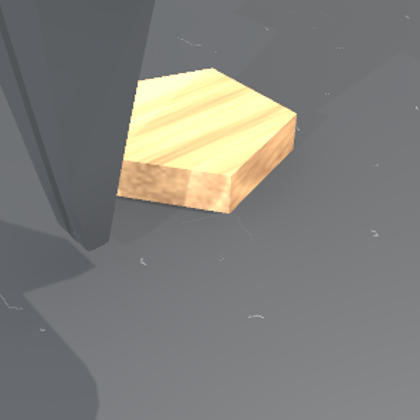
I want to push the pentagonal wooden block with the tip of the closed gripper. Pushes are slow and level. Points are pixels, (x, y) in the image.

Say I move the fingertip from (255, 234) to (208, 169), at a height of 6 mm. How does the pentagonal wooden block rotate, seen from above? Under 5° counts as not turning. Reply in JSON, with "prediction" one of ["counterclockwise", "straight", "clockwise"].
{"prediction": "straight"}
